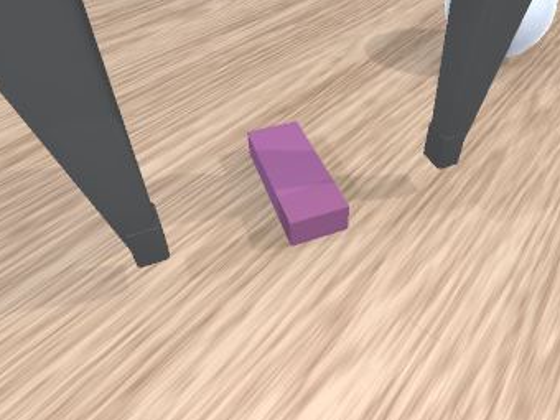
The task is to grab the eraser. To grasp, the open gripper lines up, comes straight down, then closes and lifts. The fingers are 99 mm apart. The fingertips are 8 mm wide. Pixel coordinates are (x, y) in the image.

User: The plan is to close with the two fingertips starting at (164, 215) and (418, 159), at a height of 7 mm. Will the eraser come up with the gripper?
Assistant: Yes
